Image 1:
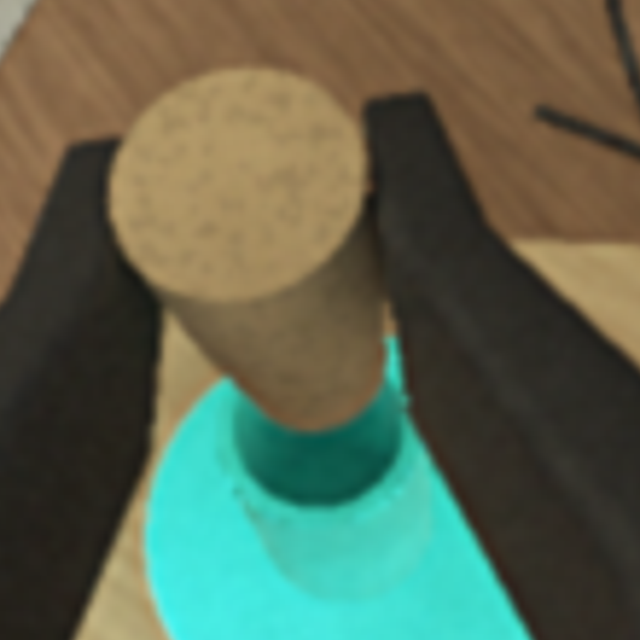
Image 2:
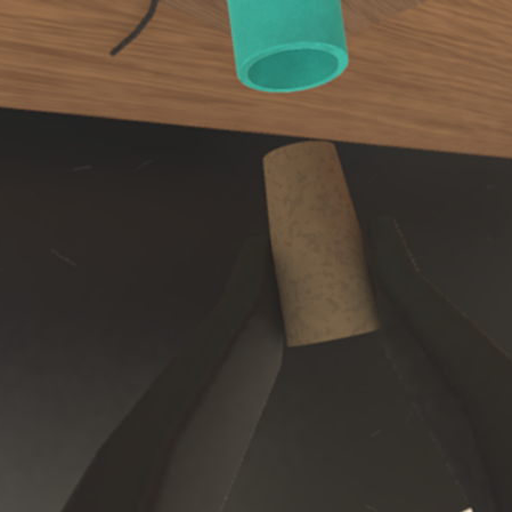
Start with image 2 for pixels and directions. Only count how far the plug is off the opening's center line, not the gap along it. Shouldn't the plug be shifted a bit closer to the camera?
Yes
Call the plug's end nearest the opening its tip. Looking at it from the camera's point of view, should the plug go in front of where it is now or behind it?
front
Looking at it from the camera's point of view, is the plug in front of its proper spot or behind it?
behind
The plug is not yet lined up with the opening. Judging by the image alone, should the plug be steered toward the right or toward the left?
Toward the right
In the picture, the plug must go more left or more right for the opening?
More right
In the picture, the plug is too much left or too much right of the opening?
Too much left
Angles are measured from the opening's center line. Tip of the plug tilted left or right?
Left
